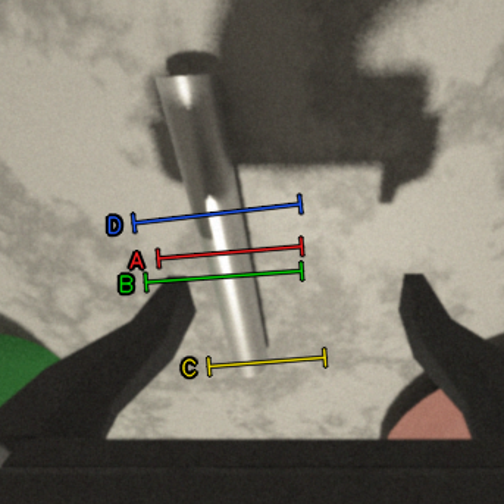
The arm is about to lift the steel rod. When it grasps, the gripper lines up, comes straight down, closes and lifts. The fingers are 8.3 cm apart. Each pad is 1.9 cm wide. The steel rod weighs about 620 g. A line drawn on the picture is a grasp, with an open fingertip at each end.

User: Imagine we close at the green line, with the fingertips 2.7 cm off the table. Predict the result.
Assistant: The fingers miss it, and close on air.
